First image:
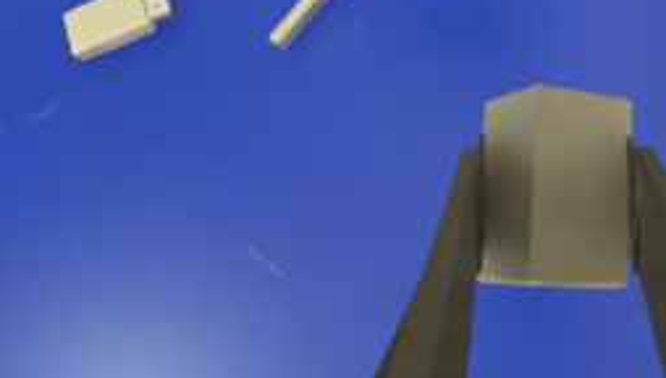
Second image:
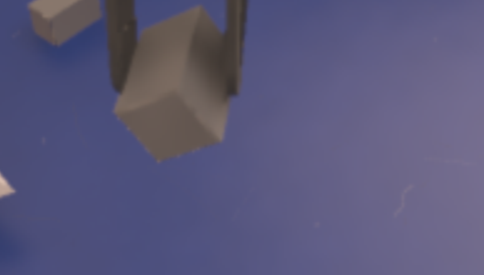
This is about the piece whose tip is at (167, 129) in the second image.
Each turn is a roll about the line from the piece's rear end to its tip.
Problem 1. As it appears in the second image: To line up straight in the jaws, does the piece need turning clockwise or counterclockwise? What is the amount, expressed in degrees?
clockwise, 29°

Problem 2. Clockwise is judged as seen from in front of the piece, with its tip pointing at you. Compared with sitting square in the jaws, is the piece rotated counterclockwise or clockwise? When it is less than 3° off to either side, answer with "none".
counterclockwise

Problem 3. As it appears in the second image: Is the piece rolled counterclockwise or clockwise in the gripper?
counterclockwise

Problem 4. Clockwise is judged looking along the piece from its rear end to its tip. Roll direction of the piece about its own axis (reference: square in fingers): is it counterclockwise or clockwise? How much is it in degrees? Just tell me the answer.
clockwise, 29°
